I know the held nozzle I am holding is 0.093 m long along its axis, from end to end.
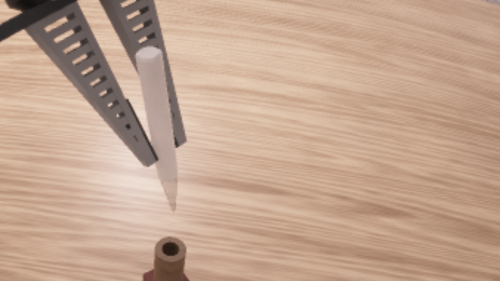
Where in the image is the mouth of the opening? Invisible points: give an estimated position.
[170, 249]
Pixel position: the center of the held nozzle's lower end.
[173, 210]
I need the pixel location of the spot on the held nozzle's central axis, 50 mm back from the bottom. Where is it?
[161, 136]
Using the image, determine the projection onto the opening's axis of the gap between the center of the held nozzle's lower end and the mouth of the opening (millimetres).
30.1 mm
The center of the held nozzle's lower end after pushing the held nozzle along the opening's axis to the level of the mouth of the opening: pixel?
[170, 249]
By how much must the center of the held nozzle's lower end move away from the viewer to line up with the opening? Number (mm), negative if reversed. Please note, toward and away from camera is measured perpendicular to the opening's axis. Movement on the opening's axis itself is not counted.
0.0
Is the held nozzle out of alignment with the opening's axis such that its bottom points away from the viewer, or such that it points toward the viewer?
away
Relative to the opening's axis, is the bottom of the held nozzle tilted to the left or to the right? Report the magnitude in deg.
right, 8.8 deg
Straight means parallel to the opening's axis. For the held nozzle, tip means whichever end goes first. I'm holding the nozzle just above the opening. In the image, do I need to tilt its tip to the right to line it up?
No
